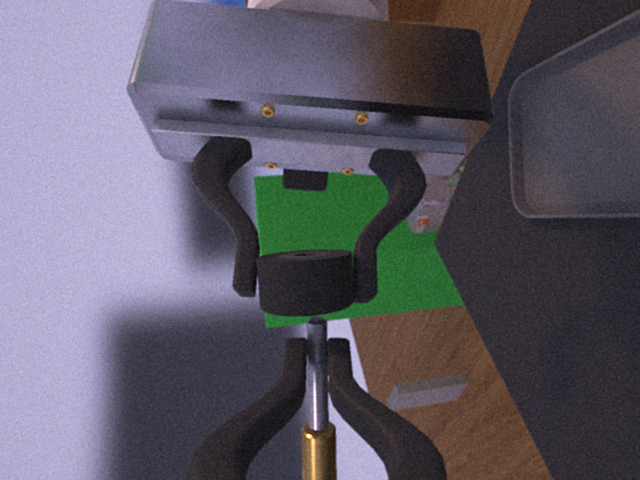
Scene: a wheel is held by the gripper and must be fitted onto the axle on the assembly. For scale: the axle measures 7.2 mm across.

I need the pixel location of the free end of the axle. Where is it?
[316, 318]

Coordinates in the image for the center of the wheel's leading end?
[307, 304]

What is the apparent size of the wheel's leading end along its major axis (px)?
95

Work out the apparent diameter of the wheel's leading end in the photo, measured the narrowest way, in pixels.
22

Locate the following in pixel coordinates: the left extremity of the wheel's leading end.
[260, 307]

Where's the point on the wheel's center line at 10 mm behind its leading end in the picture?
[305, 276]

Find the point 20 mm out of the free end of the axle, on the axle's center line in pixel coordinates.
[315, 261]

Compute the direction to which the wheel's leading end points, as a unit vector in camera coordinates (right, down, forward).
[0.06, 1.00, 0.07]

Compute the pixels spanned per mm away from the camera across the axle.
0.8

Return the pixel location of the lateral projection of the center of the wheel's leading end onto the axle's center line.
[316, 305]

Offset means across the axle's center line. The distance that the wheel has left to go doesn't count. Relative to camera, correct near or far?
Near

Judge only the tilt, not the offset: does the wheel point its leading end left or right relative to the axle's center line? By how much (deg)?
2° right

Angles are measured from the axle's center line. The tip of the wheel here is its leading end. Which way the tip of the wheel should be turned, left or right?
It should be turned to the left.
